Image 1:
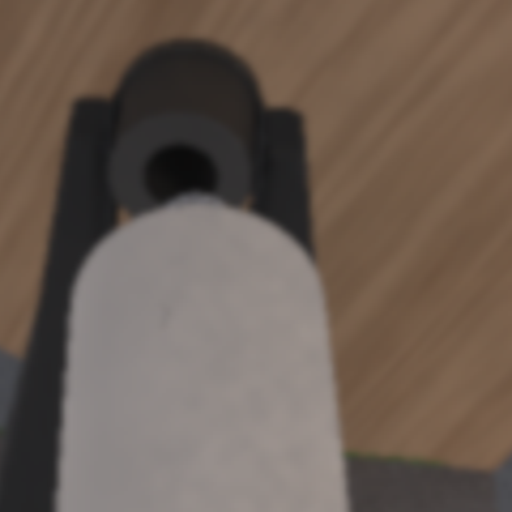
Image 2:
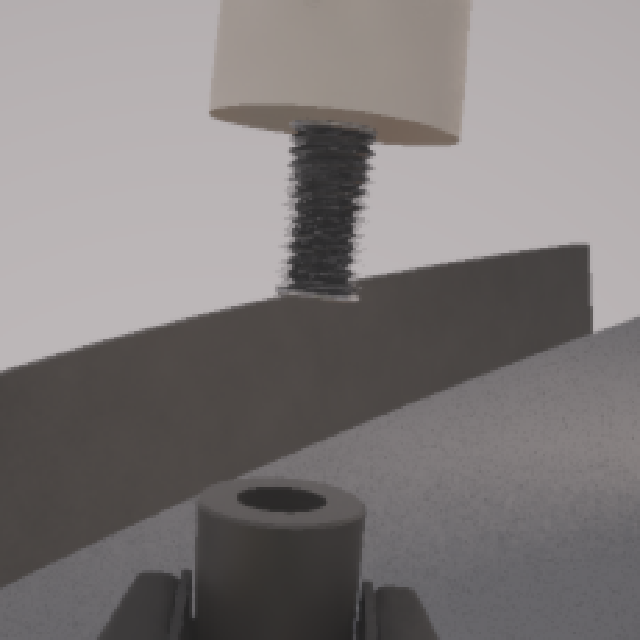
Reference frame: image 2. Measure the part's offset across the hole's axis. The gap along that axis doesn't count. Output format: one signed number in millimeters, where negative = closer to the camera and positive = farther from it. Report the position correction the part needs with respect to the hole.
-4.9
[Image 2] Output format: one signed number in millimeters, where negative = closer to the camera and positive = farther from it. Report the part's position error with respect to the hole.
4.9
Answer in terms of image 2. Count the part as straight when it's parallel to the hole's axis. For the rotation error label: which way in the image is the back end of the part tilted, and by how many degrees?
Right, 3°
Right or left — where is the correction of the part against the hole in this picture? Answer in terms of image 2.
Left
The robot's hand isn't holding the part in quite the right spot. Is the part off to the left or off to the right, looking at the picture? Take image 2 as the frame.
It's off to the right.
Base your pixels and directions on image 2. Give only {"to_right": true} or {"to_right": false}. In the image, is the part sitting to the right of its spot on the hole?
{"to_right": true}
